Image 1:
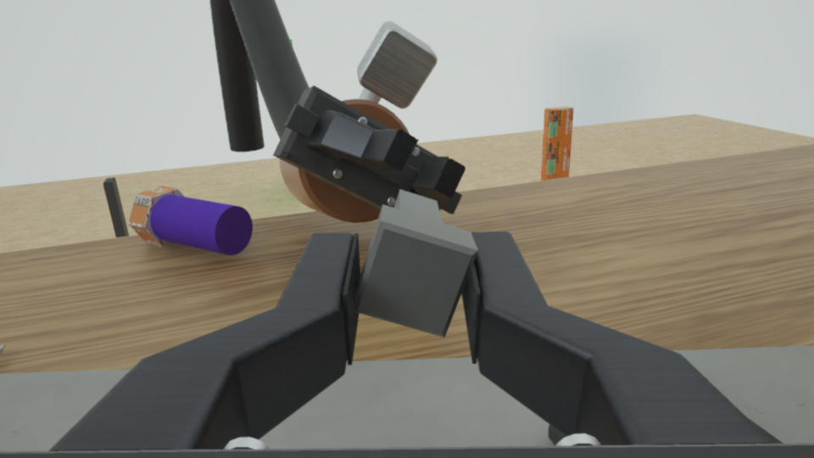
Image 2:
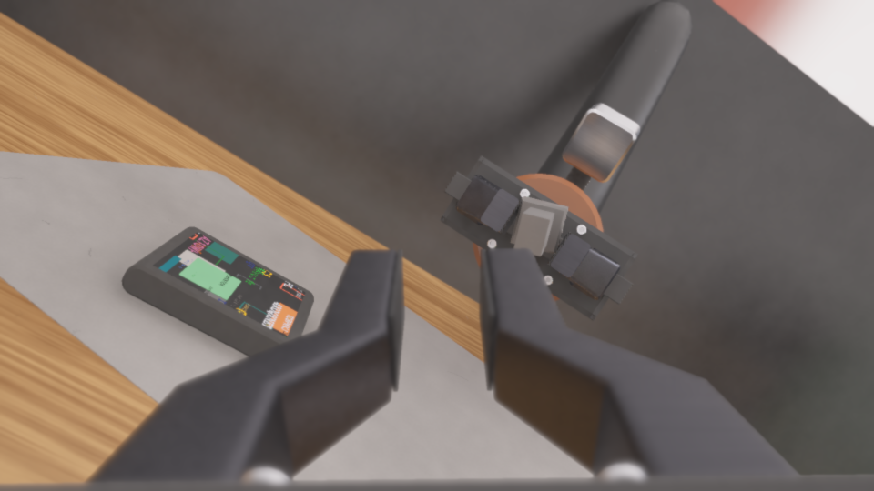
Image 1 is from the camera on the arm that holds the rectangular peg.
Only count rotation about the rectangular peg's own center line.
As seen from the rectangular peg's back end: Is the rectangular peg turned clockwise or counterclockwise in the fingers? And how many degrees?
clockwise, 18.5°

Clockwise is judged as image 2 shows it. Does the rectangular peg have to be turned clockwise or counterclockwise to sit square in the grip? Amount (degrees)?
clockwise, 18.5°

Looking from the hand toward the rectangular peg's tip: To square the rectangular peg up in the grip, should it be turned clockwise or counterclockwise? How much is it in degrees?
counterclockwise, 18.5°
